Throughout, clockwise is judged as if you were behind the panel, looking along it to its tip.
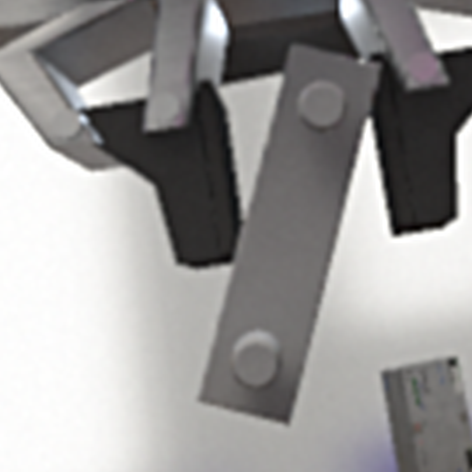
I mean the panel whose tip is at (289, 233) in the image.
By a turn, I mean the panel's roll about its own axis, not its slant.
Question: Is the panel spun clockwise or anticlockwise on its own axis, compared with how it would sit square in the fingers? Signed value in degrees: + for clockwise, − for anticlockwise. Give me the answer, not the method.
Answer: -24
